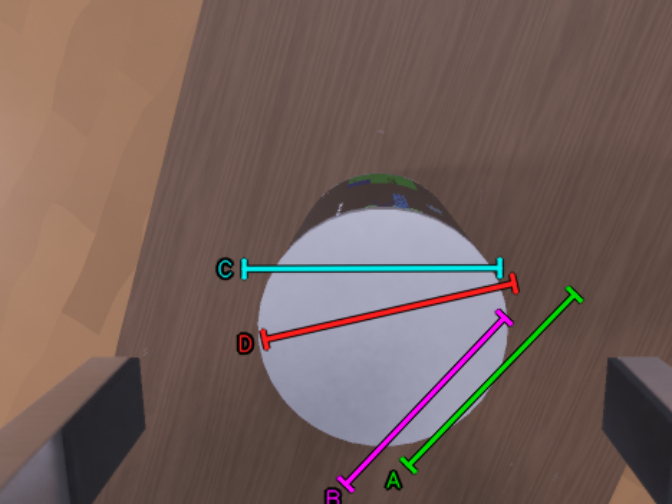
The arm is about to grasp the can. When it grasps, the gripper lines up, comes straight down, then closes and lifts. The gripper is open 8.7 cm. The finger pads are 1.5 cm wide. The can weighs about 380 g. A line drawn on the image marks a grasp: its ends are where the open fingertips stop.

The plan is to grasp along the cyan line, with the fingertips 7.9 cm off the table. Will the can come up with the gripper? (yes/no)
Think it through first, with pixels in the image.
Open fingertips: [244, 268] and [499, 268]
Way in: clear.
The fingers overlap it by 3.1 cm from their tips.
Width at the pads: 7.2 cm
Once gripped, the pads press on it about 10° from head-on.
Weight: about 380 g
Center of mass: [379, 283], 1.2 cm horizontally from the middle of where it's gripped
The pads can hold that.
Answer: yes
